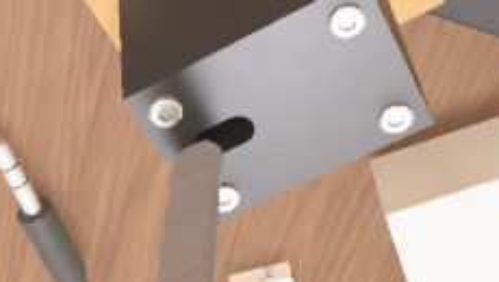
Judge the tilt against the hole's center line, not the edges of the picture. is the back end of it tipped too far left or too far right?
left

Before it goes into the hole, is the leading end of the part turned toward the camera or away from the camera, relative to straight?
away

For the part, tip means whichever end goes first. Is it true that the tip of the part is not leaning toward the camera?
Yes

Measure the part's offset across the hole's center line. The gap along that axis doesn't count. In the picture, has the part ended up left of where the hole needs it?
Yes

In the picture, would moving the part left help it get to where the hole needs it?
No

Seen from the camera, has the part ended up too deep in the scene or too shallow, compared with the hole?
Too deep
